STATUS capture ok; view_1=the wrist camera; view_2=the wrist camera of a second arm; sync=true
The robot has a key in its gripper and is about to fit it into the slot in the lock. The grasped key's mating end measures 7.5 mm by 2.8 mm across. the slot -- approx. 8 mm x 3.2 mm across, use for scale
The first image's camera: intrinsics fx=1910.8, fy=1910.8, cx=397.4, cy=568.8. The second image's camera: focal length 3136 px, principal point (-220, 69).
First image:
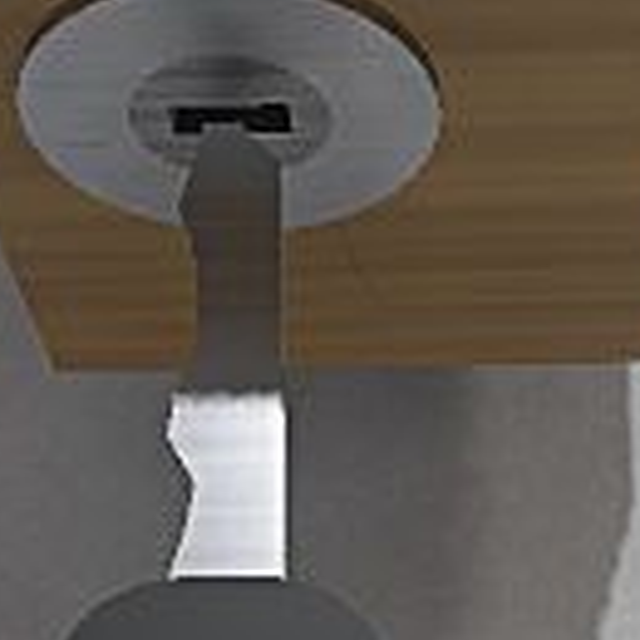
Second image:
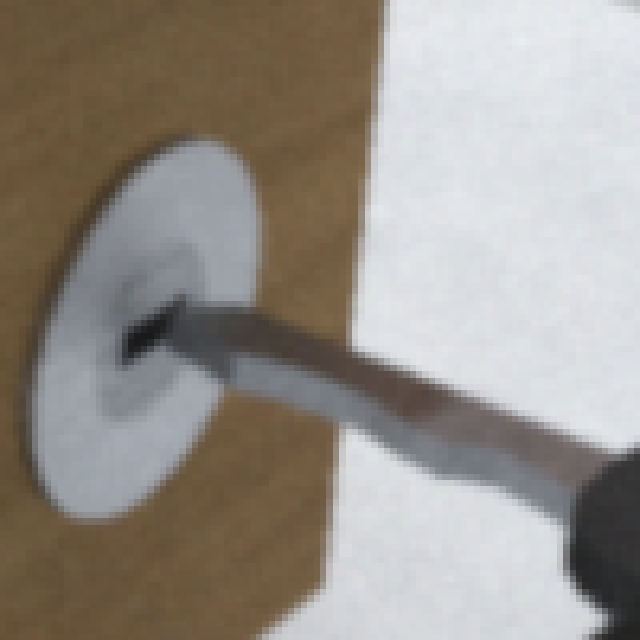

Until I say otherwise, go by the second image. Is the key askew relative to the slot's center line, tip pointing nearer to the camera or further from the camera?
Nearer
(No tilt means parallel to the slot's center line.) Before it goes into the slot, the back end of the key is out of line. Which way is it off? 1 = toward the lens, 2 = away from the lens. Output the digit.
2
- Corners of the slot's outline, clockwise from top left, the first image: (167, 106), (288, 103), (292, 131), (174, 134)
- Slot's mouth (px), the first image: (230, 119)
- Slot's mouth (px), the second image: (151, 332)
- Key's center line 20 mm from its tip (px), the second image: (434, 430)
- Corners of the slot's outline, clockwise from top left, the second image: (120, 332), (184, 291), (181, 331), (117, 373)
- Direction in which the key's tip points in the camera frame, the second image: [-0.78, -0.30, 0.54]
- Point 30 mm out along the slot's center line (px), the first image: (214, 534)
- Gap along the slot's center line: 2.1 mm
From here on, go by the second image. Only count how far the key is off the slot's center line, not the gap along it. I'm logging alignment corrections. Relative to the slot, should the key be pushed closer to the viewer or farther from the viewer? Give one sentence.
It should be pushed farther from the viewer.
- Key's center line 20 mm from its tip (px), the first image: (222, 411)
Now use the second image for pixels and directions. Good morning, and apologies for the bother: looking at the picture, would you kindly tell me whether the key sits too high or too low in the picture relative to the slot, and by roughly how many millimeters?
Too high, by 1.0 mm
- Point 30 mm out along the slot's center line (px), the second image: (538, 484)
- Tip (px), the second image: (176, 326)
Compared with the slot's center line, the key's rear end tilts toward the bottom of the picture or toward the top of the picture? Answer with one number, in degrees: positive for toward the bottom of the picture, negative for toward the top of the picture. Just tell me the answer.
1
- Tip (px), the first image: (222, 134)
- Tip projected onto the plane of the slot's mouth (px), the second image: (150, 316)
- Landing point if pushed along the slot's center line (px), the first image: (224, 106)
